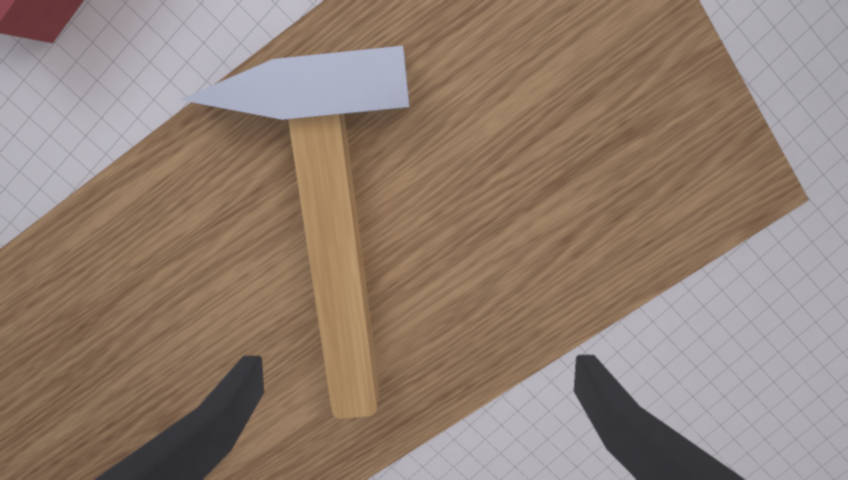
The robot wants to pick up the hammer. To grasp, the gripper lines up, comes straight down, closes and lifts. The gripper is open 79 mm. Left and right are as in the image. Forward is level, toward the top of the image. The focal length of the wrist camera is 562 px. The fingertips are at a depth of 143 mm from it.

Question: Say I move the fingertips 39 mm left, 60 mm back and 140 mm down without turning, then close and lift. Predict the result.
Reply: It swings in the fingers, since they grip too far from its center of mass.

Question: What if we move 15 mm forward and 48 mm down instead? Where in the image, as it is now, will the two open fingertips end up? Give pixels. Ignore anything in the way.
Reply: (299, 266) and (538, 266)

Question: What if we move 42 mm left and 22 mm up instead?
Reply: (38, 422) and (405, 421)

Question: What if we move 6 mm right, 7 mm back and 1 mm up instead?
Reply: (287, 402) and (596, 401)

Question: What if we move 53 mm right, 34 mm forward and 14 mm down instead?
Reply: (468, 234) and (765, 233)
